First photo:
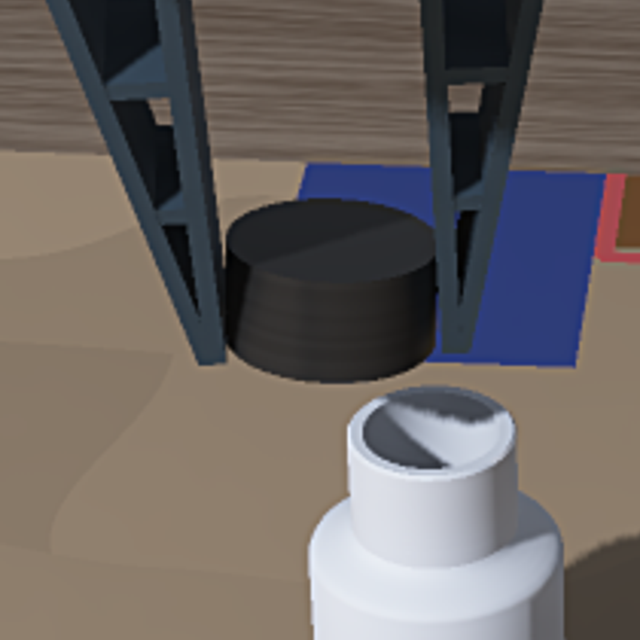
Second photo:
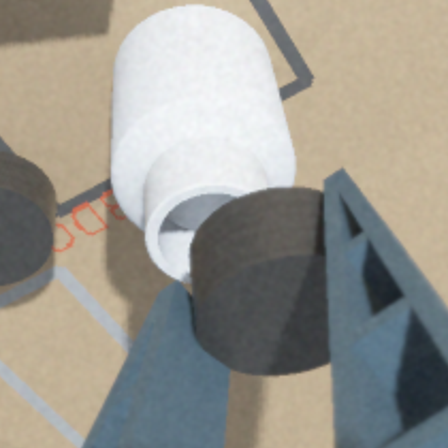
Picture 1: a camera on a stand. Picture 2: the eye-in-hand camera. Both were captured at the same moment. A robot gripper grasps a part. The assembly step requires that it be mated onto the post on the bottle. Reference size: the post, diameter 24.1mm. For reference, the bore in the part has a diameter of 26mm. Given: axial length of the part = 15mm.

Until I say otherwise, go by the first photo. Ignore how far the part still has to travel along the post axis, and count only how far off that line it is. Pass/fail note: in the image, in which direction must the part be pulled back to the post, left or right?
Right

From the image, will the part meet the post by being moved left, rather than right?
No

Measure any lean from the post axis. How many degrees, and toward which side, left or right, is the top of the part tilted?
4 degrees, right

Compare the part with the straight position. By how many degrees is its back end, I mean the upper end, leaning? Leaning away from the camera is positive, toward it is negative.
+8°

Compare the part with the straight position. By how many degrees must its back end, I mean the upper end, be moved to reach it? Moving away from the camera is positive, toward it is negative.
-8°

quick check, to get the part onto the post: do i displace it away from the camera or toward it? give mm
away from the camera, 1.6 mm

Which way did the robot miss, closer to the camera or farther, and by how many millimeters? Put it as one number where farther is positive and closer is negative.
-1.6 mm
